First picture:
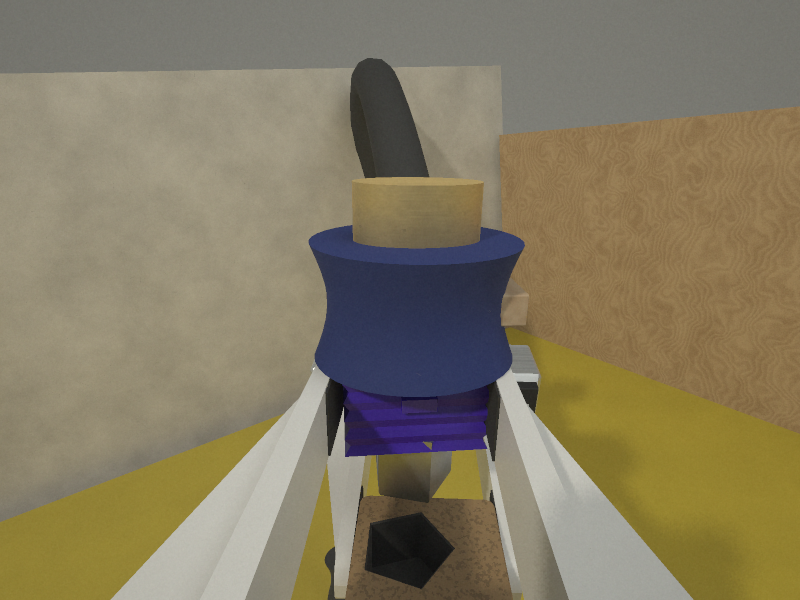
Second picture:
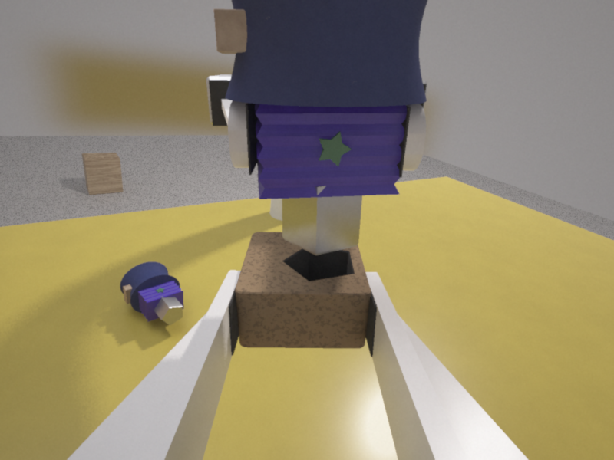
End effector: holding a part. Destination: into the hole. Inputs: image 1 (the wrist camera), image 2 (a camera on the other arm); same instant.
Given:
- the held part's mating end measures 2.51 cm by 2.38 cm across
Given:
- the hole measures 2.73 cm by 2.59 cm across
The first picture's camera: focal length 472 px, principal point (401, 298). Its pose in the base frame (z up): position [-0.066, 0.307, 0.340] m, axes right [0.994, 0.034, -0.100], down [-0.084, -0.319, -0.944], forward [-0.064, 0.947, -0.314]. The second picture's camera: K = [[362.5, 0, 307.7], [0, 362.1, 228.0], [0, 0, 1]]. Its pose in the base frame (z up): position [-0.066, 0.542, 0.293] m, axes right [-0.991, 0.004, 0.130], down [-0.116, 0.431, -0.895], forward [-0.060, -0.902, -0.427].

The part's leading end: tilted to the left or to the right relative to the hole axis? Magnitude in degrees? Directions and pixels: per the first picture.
0°

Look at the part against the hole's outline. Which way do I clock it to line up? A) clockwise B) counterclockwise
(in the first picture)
A

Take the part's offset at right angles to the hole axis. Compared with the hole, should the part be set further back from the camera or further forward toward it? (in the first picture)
Further forward

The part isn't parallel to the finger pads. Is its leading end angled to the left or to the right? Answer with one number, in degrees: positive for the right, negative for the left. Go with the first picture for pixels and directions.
0

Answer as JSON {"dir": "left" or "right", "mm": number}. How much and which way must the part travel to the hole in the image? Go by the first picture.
{"dir": "left", "mm": 0.7}

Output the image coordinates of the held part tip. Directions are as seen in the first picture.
(410, 476)

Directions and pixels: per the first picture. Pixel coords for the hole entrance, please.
(406, 546)

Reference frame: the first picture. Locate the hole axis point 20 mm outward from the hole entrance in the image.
(407, 494)

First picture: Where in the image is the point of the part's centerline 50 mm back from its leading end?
(414, 334)

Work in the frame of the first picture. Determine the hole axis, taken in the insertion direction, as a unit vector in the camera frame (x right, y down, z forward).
[-0.01, 0.94, 0.33]

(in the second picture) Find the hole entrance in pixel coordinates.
(320, 261)

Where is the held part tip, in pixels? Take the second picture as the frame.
(321, 238)

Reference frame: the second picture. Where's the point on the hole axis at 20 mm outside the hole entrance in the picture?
(322, 213)

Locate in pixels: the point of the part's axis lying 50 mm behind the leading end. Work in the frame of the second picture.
(326, 78)

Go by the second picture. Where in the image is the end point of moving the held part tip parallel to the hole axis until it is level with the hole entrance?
(320, 278)

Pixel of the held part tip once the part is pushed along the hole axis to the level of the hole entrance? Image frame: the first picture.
(409, 515)
